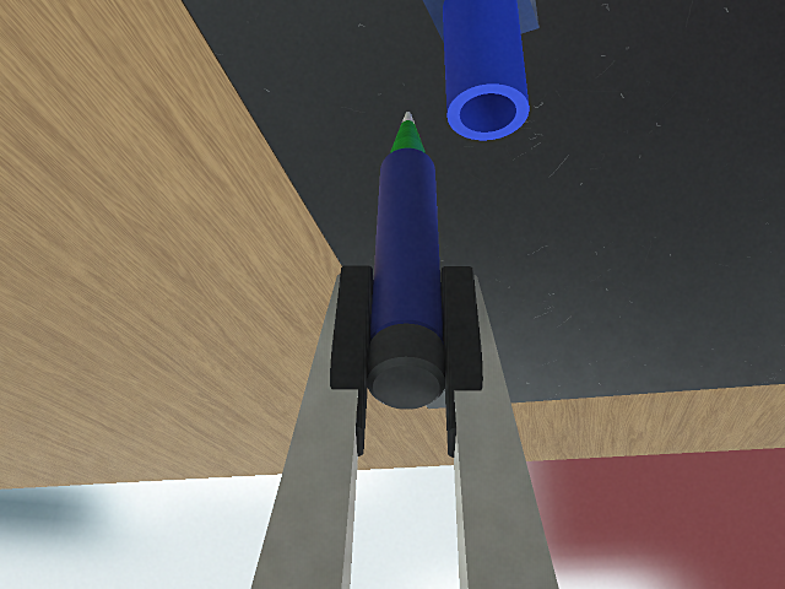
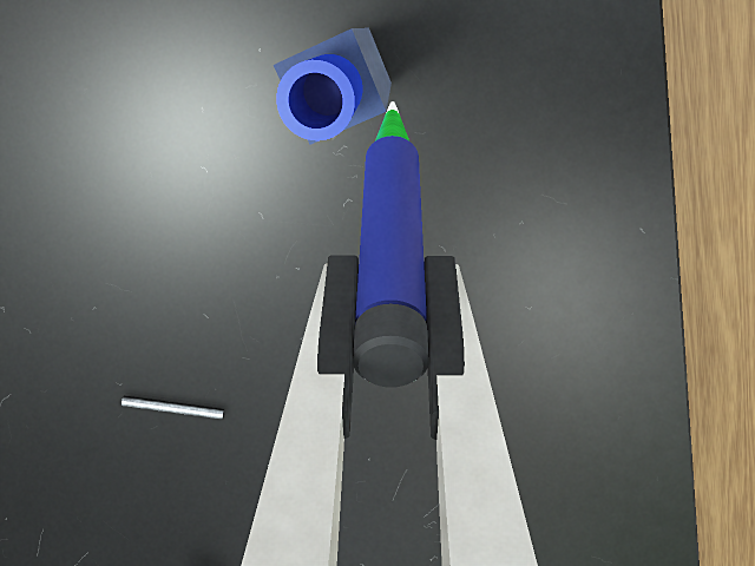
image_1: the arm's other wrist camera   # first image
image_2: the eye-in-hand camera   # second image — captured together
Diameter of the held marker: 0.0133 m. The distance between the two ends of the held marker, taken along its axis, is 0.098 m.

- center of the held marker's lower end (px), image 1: [408, 113]
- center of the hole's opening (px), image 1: [487, 113]
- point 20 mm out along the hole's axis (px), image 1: [492, 172]
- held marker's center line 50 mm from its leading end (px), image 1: [407, 221]
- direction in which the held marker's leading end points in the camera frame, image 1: [0.02, -0.67, 0.75]
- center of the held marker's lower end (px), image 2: [392, 103]
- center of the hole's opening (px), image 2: [315, 101]
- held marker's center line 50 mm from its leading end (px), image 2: [391, 206]
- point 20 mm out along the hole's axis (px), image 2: [306, 109]
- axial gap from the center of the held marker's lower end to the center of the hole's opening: 0 mm
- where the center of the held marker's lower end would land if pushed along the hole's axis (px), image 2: [392, 103]
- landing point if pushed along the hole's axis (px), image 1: [408, 112]

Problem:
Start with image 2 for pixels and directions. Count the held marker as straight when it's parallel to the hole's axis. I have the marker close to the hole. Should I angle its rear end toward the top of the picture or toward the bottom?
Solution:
Top

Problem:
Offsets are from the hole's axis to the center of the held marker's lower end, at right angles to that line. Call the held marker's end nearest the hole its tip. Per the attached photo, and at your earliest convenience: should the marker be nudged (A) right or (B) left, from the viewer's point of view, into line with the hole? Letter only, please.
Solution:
B

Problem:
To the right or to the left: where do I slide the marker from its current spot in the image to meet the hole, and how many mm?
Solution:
To the left, 22 mm

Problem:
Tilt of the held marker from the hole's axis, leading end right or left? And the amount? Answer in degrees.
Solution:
left, 1°

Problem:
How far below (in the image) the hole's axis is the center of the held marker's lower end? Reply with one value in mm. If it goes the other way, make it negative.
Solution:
1

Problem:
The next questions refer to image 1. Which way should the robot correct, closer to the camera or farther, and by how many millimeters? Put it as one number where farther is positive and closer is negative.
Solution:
+2 mm

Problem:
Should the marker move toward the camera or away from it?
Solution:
away
